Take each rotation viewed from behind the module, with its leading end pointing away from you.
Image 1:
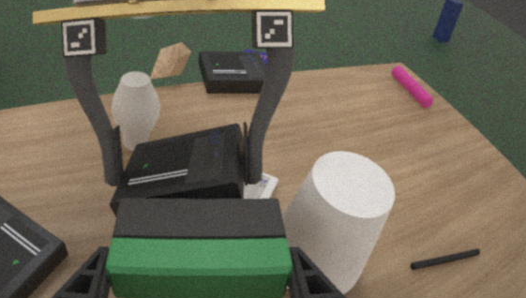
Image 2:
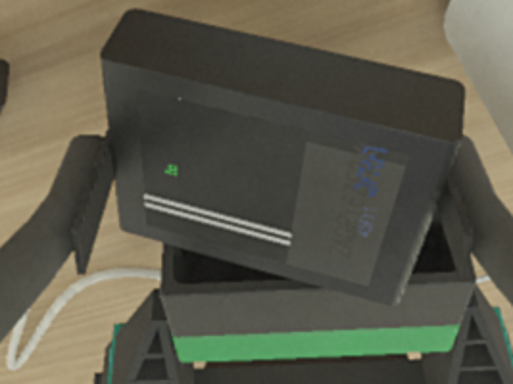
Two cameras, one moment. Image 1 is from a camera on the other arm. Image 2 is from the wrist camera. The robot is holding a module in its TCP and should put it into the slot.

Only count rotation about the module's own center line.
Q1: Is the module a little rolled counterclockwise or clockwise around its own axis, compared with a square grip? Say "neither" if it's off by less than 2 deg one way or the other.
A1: Clockwise
